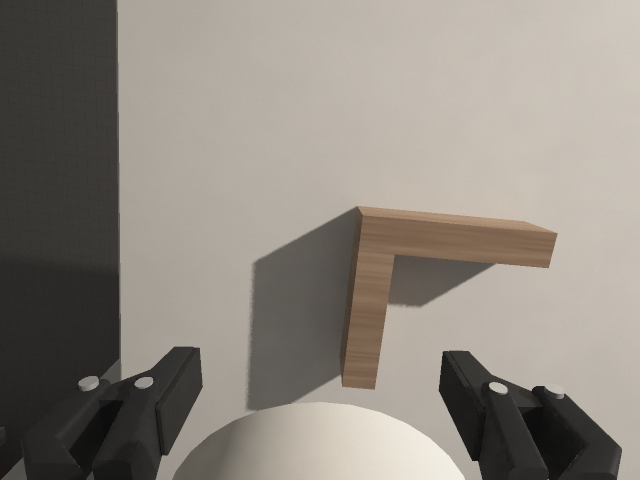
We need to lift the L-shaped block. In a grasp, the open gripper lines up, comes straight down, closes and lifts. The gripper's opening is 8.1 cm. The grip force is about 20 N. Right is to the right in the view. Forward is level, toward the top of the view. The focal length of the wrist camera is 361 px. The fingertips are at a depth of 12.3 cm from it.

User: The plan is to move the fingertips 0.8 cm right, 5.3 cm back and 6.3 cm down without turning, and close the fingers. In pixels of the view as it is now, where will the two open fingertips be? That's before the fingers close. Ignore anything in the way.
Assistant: (262, 384) and (411, 386)

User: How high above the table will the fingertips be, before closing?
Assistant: 1.6 cm

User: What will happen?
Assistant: A finger catches its edge, and pushes it aside.

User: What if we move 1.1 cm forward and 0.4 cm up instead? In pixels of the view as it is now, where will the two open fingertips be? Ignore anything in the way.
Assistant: (195, 345) and (446, 348)

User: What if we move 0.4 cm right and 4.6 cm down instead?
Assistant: (242, 309) and (417, 311)

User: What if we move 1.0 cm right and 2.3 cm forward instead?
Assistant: (225, 304) and (476, 307)

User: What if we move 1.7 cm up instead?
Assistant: (182, 400) and (458, 405)

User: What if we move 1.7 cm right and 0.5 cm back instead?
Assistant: (253, 380) and (490, 384)

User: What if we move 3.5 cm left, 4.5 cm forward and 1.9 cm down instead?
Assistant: (113, 224) and (337, 227)

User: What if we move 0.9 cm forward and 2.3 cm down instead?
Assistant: (218, 312) and (424, 315)
